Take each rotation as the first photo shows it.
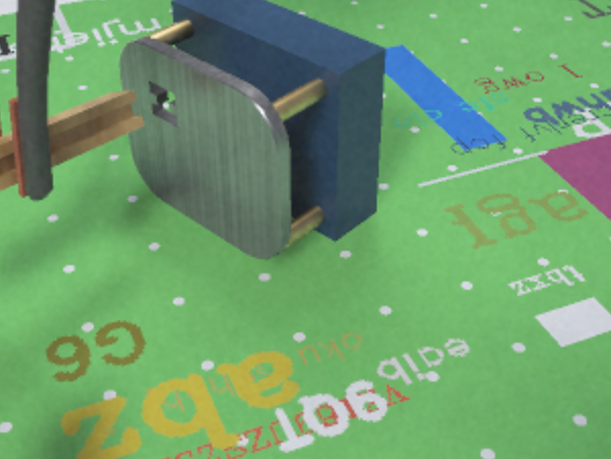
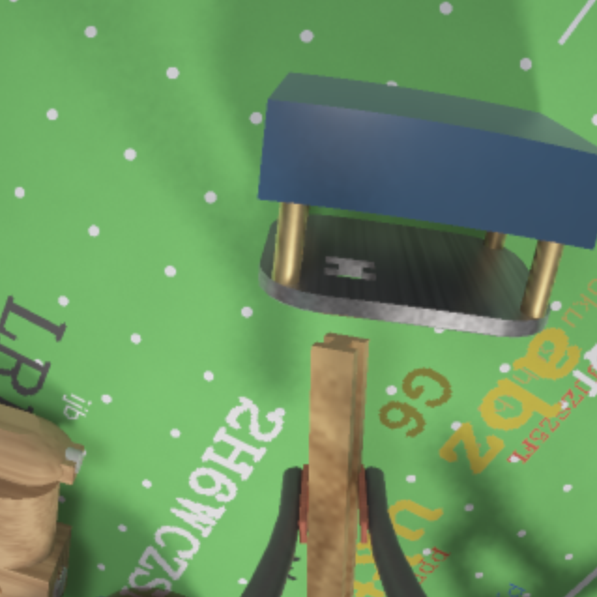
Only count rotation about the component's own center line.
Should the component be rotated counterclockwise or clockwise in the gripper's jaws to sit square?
clockwise
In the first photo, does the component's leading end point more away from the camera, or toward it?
away
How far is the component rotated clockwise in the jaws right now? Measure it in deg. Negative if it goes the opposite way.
-22
